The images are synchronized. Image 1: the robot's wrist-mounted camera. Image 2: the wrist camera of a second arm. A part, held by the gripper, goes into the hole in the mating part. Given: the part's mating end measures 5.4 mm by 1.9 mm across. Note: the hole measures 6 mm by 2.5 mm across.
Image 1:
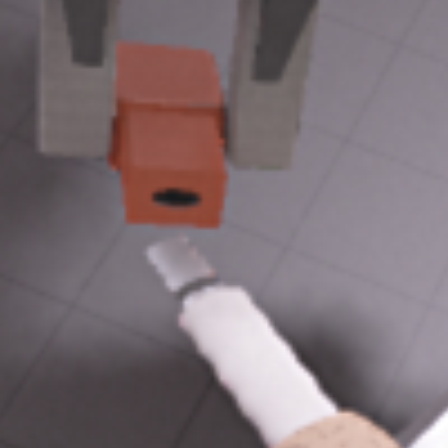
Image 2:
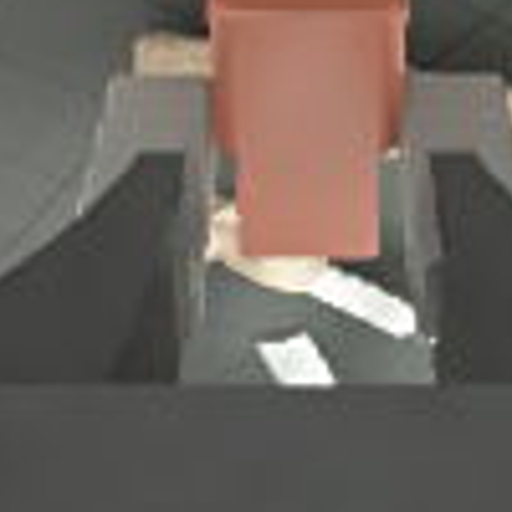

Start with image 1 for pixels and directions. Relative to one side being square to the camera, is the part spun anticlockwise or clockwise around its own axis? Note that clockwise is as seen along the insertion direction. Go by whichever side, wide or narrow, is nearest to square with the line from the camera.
Clockwise

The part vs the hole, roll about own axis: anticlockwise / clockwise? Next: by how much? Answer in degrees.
Can't tell exactly from this view: probably between 7° clockwise and 21° anticlockwise. I'd look again from closer, or from another side.

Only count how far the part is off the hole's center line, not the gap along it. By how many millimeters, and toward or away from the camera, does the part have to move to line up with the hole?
3 mm away from the camera.

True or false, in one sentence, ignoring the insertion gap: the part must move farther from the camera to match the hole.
True, it must move farther from the camera.

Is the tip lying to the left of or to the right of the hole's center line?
Left

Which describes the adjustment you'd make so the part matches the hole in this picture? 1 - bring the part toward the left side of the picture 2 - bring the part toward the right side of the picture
2

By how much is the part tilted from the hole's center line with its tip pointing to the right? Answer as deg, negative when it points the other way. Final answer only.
-21

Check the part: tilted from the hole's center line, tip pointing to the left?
Yes

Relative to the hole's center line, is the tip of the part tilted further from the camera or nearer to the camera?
Nearer

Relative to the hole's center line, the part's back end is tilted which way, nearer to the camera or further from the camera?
Further
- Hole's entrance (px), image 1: [176, 198]
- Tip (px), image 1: [165, 245]
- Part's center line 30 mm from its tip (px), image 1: [295, 418]
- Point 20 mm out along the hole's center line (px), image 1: [193, 303]
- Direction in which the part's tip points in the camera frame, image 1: [-0.53, -0.68, 0.50]
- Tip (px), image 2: [279, 335]
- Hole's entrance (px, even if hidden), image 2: [307, 222]
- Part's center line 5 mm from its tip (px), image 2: [298, 368]
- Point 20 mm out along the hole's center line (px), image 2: [307, 369]
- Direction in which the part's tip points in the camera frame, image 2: [-0.36, -0.75, -0.55]
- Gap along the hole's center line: 12 mm
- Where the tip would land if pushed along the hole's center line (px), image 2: [277, 240]
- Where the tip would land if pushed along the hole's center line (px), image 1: [157, 182]

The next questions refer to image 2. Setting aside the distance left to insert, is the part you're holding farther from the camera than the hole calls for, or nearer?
Nearer

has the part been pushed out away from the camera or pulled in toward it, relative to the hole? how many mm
pulled in toward the camera, 2 mm
